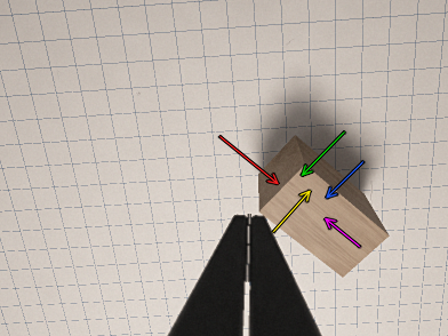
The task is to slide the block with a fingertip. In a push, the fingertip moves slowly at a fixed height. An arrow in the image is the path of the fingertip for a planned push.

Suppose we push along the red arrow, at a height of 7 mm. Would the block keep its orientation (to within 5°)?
No.
